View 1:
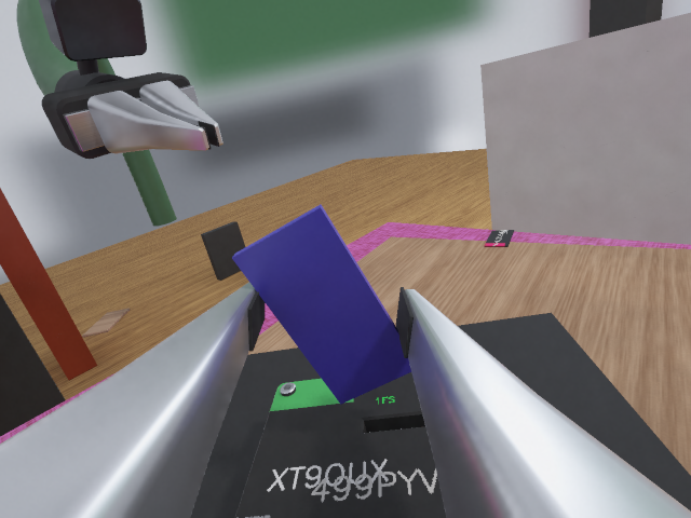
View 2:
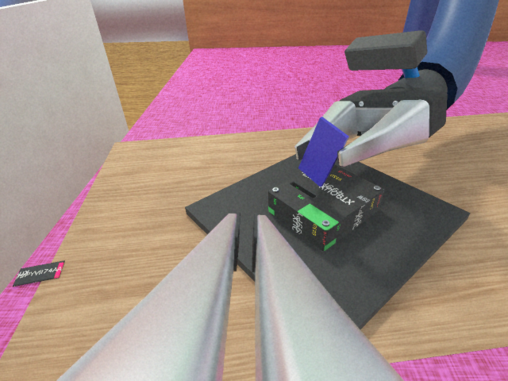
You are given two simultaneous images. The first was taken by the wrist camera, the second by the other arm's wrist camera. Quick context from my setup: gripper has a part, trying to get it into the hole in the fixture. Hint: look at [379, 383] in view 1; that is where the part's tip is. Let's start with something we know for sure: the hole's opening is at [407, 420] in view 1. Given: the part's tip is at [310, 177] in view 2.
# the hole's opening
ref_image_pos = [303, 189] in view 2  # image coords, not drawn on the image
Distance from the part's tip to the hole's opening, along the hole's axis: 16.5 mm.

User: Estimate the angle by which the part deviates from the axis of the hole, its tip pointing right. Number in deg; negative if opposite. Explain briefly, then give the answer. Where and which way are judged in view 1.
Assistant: Tip at [379, 383]
50 mm back along its center line: [288, 249]
If it were straight, that would be at [345, 228]
The difference has a component of 60.4 px left
At about 3.88 px/mm, that's 60.4 / 3.88 = 15.6 mm
Its back end leans asin(15.6 / 50) = 18° that way, so its tip points right
Answer: +18
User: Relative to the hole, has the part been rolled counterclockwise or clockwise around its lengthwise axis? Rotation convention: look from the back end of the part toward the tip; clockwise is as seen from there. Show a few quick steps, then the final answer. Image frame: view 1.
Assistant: Across its tip, its midline runs from [341, 401] to [418, 365]
Matched to the hole, that would run from [341, 398] to [419, 367]
So it's rolled about 4° counterclockwise
Answer: counterclockwise
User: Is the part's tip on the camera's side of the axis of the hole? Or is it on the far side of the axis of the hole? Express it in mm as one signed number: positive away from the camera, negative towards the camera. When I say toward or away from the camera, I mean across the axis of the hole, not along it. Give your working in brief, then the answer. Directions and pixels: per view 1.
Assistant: View 1: tip at [379, 383], hole at [407, 420]
View 2: tip at [310, 177], hole at [303, 189]
Let g be the gap along the axis, d the offset away from view 1's camera, and s the offset to the right in view 1
s ≈ -6.3 mm
In view 1 it looks 11.2 mm out along the axis: 0.7 g + 0.72 d + 0.02 s = 11.2
In view 2 it looks 11.3 mm out along the axis: 0.81 g - 0.48 d + 0.34 s = 11.3
Solving: g = 16.4 mm, d = -0.3 mm
Answer: -0.3
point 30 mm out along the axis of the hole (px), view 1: [392, 342]
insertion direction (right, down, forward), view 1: [0.21, 0.91, 0.36]
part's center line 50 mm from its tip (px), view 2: [331, 132]
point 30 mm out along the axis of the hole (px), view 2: [305, 161]
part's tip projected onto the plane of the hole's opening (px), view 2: [308, 192]
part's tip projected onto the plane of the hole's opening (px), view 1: [388, 424]
